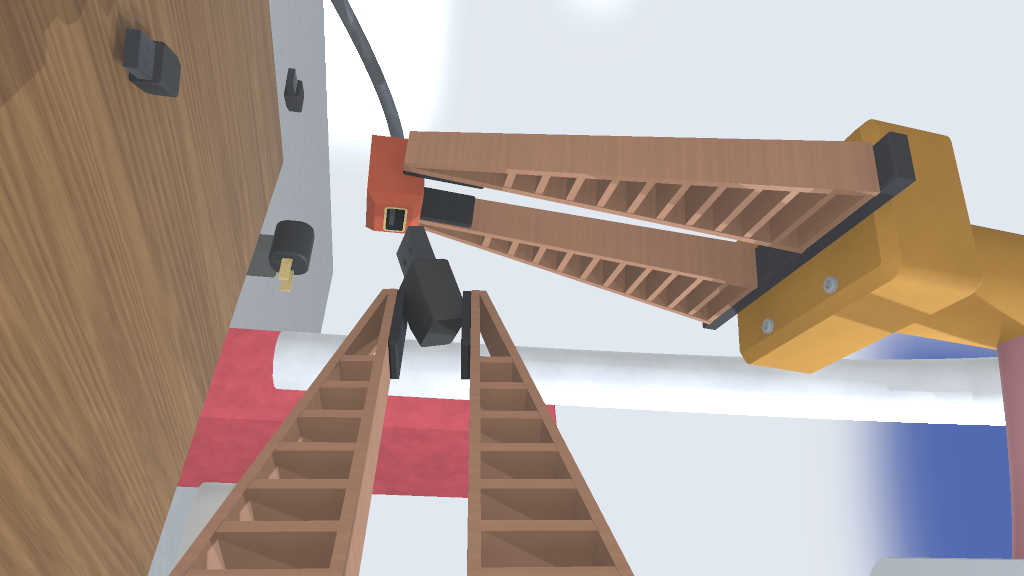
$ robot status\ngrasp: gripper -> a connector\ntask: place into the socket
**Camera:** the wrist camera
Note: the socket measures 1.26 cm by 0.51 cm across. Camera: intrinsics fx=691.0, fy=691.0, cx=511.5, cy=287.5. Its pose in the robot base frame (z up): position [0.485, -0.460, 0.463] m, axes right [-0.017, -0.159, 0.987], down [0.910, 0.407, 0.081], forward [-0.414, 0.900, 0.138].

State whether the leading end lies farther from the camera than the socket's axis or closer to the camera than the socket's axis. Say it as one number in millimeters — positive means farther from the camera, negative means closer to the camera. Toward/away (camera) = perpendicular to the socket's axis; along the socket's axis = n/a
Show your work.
Leading end at (409, 239), socket at (395, 219)
Gap along the axis ≈ 11.5 mm
Pushed straight in, it lands at (411, 203)
Its miss has a component of 18.1 px closer to the camera
Scale that way ≈ 1.79 px/mm
Offset = 18.1 / 1.79 = 10.1 mm
Final answer: -10.1
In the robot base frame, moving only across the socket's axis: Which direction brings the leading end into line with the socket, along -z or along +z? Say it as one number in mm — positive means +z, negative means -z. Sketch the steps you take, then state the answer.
Move right ≈ -4.3 mm, along [-0.03, 0.01, 1.00]
Move farther from the camera ≈ 10.1 mm, along [0.00, 1.00, -0.01]
z: -4.3 × 1.0 + 10.1 × -0.01 = -4.4 mm
Final answer: -4.4
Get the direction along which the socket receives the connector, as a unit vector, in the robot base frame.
[-1.00, 0.00, -0.03]
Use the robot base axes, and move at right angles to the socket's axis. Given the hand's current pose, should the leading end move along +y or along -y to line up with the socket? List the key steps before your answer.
Move right ≈ -4.3 mm, along [-0.03, 0.01, 1.00]
Move farther from the camera ≈ 10.1 mm, along [0.00, 1.00, -0.01]
y: -4.3 × 0.01 + 10.1 × 1.0 = 10.1 mm
Final answer: +y
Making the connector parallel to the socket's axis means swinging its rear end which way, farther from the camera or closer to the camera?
Farther
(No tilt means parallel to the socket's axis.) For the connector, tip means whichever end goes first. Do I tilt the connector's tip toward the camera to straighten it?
Yes.
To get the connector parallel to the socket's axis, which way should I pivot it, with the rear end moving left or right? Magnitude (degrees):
18° left
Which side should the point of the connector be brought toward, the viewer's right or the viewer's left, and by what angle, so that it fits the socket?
The viewer's right, 18°
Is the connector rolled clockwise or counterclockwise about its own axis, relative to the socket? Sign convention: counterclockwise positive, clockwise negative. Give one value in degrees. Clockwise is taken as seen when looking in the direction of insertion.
-14
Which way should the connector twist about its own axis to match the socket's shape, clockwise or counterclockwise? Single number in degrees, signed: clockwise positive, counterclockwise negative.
-14
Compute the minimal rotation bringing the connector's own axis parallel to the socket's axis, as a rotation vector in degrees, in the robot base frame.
[0, 19, 9]
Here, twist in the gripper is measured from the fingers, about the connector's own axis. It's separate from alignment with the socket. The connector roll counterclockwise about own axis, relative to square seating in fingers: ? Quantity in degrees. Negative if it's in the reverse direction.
-21
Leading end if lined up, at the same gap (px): (392, 255)
